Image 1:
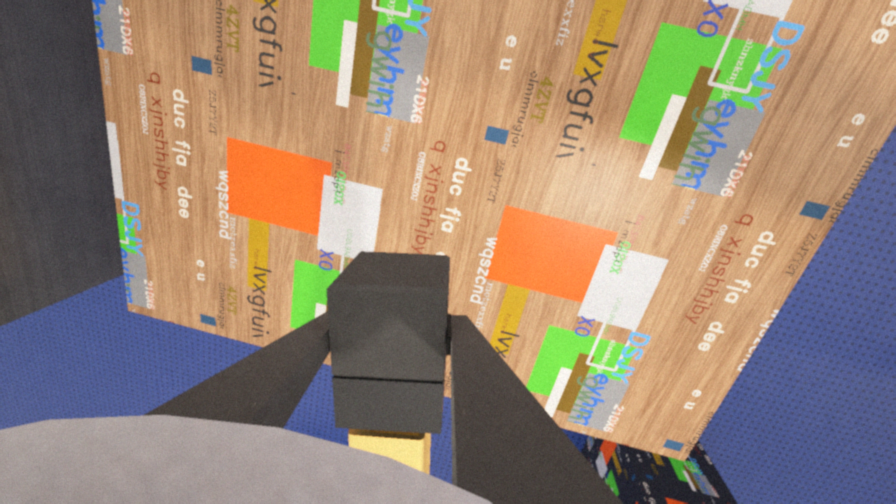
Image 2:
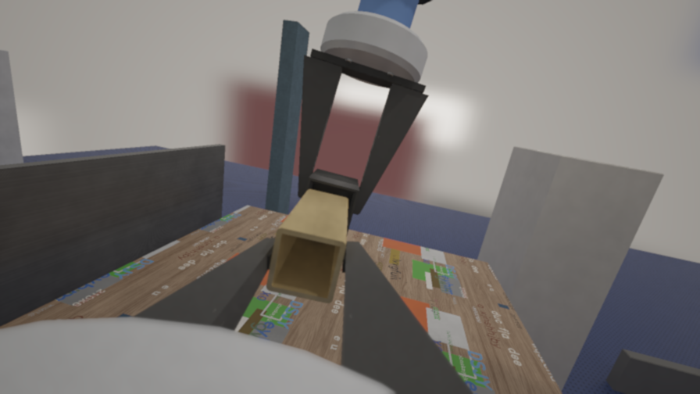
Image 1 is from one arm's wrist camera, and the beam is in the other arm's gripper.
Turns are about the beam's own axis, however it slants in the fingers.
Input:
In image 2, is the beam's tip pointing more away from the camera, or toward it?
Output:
away
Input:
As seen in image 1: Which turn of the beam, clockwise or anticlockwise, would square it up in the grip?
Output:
clockwise
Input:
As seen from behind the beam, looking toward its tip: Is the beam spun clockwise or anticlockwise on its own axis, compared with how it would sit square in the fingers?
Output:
clockwise
